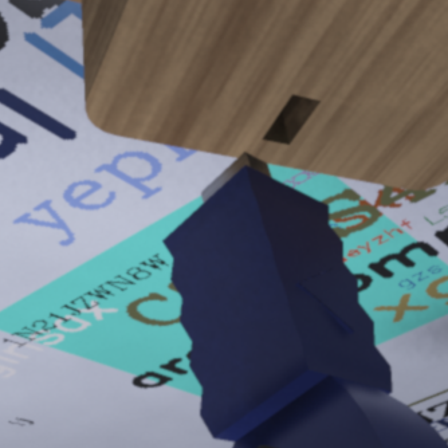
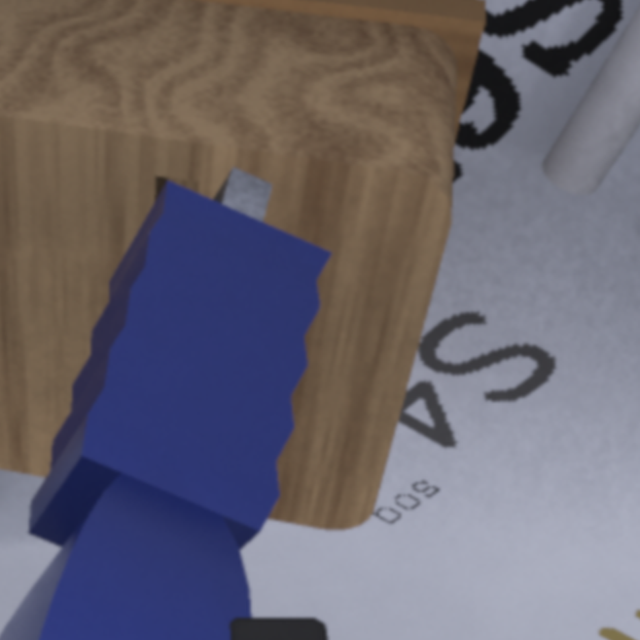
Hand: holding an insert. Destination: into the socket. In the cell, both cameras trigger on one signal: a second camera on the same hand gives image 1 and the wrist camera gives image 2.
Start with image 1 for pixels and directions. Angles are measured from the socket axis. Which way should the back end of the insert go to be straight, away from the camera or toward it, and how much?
Away from the camera, 4 degrees.
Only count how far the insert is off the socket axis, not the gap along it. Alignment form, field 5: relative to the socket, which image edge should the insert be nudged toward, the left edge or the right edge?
Right edge
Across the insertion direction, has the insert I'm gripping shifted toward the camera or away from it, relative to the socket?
It has shifted away from the camera.
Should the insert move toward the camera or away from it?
toward
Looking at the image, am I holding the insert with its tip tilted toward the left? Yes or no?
Yes
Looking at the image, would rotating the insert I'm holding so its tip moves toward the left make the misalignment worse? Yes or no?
Yes
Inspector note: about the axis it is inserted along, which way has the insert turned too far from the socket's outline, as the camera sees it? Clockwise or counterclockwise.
clockwise
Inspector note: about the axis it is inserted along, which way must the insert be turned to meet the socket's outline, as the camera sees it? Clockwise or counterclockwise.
counterclockwise
